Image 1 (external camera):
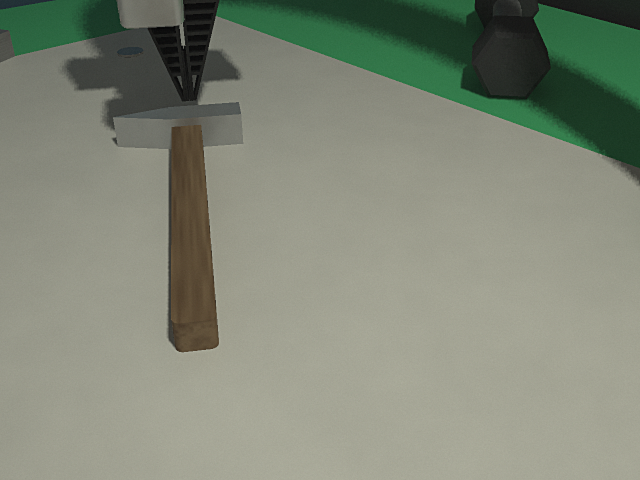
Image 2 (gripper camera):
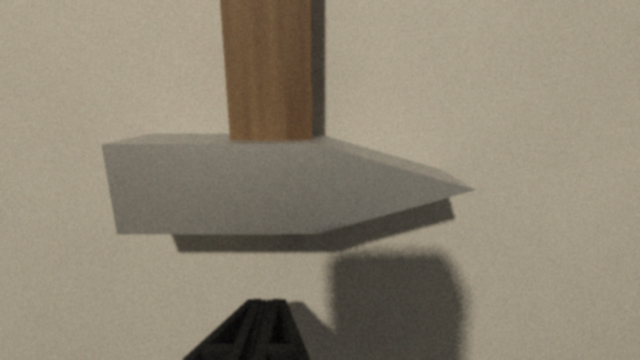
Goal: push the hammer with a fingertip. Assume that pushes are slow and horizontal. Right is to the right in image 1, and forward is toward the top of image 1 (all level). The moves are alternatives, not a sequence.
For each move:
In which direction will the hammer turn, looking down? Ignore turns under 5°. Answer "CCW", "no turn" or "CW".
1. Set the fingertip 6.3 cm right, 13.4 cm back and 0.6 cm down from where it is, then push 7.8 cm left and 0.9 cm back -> CW
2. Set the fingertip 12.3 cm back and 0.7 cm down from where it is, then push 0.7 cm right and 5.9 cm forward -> CCW
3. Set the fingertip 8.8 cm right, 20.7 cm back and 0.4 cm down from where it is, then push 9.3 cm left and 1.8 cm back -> CW
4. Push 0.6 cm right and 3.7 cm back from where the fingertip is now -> no turn
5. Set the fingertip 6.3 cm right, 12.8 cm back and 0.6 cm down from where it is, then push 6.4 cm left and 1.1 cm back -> CW
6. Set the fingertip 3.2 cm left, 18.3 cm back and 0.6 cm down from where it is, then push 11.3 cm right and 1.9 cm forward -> CCW
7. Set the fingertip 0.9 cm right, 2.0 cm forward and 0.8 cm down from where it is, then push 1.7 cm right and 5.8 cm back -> CW
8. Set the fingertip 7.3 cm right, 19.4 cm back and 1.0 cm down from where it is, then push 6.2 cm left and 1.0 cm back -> CW
